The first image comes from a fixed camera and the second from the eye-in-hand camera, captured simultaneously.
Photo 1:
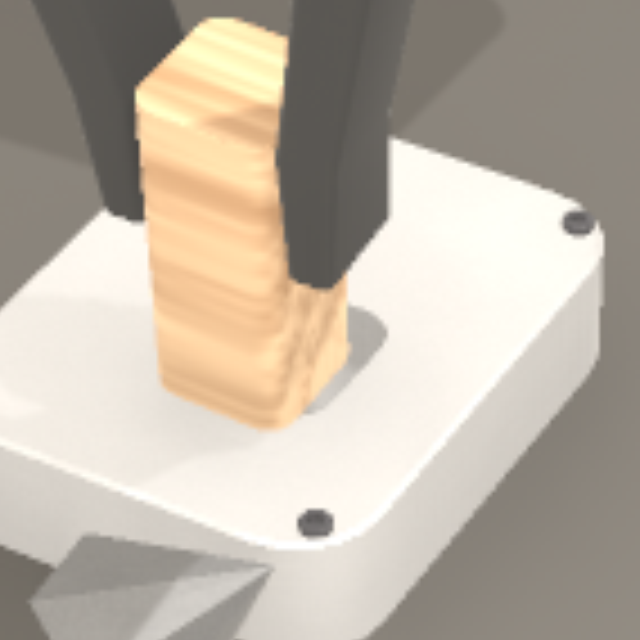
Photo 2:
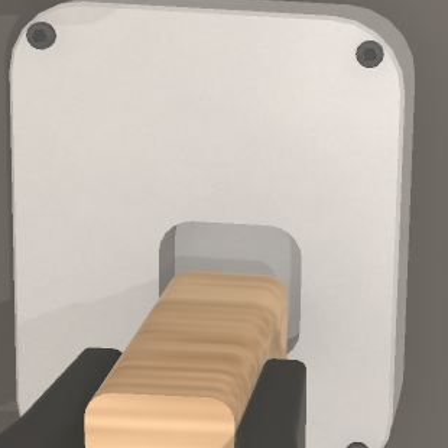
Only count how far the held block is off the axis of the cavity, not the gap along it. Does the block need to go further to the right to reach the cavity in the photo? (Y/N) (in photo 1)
Y

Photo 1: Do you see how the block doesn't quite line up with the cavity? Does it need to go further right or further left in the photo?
It needs to go further right.

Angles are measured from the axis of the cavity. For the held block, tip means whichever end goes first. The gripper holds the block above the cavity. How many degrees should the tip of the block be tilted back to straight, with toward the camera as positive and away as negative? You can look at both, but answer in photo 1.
+4°

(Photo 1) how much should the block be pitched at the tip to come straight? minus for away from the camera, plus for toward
+4°

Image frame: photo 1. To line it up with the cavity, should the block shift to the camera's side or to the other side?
the other side

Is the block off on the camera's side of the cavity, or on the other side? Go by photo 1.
the camera's side

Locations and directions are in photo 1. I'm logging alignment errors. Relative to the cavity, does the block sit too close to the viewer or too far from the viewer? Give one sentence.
It sits too close to the viewer.
